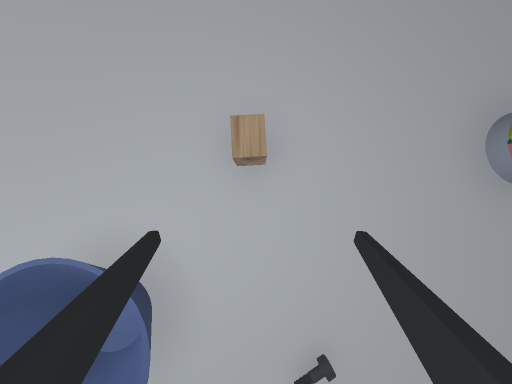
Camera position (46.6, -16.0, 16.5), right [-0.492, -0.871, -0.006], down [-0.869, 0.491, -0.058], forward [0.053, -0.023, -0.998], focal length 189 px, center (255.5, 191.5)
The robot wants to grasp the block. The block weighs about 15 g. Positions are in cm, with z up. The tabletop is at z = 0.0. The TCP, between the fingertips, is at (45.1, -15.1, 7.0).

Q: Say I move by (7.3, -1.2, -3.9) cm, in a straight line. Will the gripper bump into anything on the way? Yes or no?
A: No

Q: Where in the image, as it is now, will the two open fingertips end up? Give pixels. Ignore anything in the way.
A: (155, 130) and (289, 129)

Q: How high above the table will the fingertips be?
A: 3.1 cm

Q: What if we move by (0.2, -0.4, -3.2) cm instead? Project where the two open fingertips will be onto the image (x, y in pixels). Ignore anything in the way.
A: (188, 221) and (333, 221)

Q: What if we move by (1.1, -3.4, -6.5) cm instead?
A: (228, 190) and (343, 190)

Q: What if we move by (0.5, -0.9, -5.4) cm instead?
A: (201, 212) and (325, 212)

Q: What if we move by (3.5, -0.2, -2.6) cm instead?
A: (159, 179) and (309, 179)

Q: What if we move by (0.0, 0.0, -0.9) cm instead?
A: (168, 232) and (346, 233)

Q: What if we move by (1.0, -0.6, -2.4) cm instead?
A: (181, 210) and (335, 210)

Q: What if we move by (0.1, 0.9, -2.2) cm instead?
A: (165, 235) and (322, 236)
